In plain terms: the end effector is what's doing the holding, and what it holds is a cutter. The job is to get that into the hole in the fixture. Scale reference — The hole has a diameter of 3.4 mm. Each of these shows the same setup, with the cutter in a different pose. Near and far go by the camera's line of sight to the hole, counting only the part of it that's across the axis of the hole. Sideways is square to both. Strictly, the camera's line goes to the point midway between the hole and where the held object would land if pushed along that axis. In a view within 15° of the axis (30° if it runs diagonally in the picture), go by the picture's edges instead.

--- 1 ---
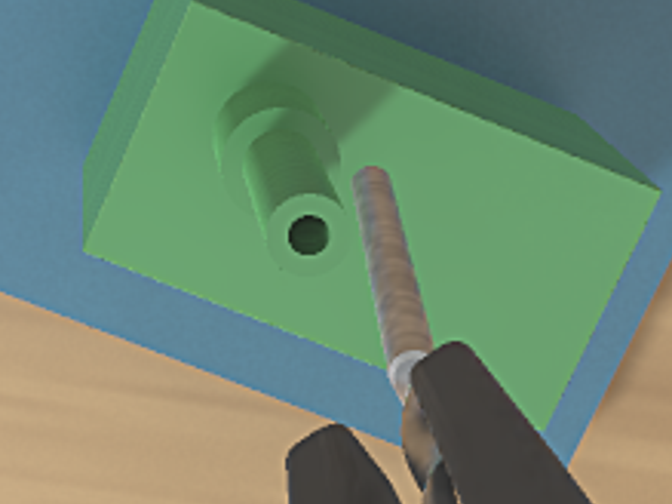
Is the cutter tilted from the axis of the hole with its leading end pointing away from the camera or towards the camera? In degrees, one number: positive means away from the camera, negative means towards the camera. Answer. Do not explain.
-2
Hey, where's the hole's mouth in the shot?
(308, 235)

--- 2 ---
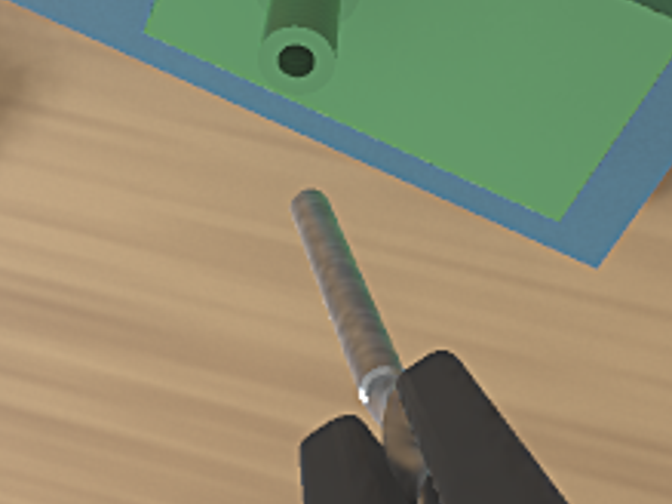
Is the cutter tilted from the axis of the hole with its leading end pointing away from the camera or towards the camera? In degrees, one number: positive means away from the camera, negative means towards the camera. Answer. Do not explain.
12
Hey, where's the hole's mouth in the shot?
(296, 61)

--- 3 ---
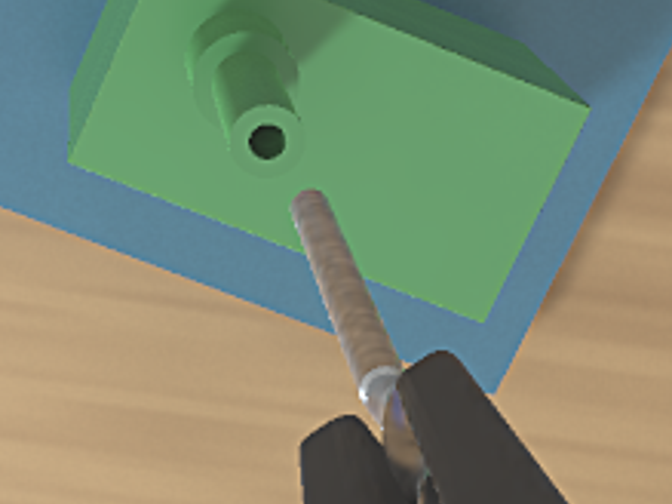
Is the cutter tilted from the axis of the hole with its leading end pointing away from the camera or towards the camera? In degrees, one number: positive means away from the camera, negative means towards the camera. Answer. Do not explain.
-1
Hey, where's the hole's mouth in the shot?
(267, 141)

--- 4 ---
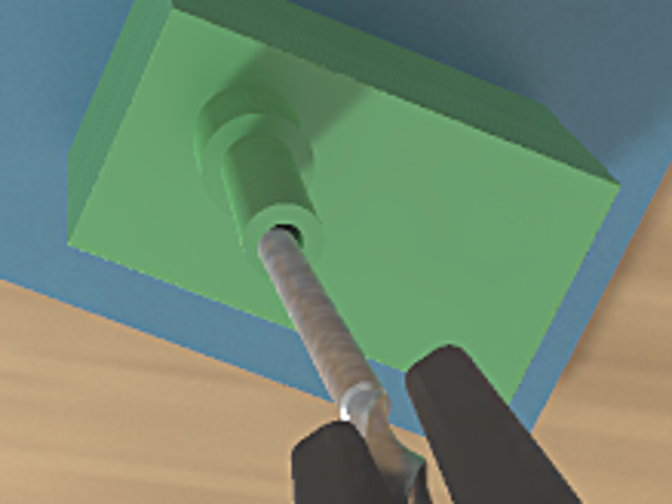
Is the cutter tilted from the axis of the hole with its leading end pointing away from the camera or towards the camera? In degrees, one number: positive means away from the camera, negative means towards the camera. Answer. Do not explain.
4
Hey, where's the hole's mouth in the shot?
(283, 242)

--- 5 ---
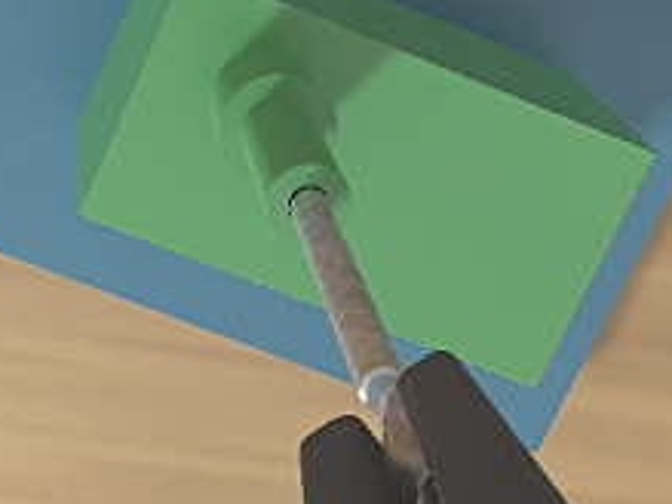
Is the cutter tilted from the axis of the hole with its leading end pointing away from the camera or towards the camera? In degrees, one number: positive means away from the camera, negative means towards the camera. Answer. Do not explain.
0
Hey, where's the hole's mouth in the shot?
(309, 205)

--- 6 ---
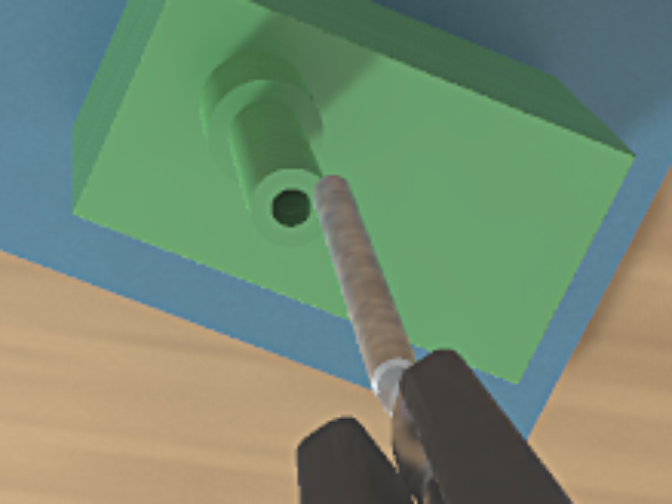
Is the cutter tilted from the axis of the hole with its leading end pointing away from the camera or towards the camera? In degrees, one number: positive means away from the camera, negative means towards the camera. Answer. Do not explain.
0
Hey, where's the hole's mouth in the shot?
(291, 207)

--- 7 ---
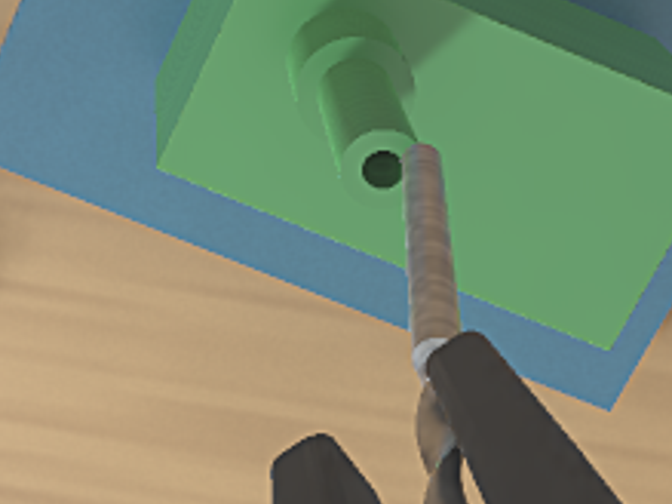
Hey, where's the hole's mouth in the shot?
(383, 169)

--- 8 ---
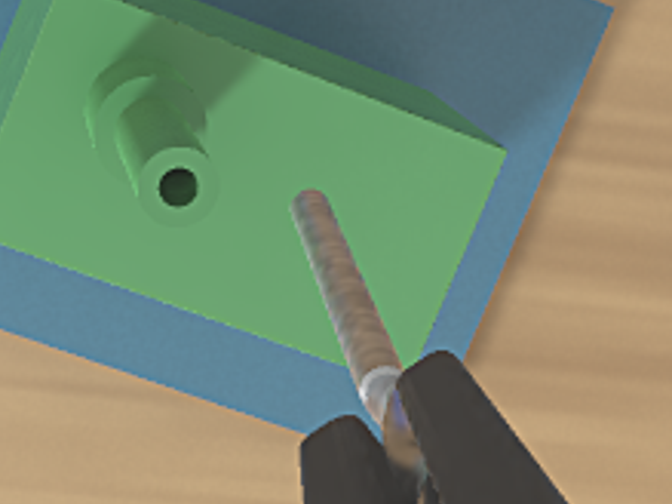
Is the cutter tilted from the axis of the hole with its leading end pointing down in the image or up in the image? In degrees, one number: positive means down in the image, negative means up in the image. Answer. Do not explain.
-5
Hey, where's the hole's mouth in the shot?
(178, 187)
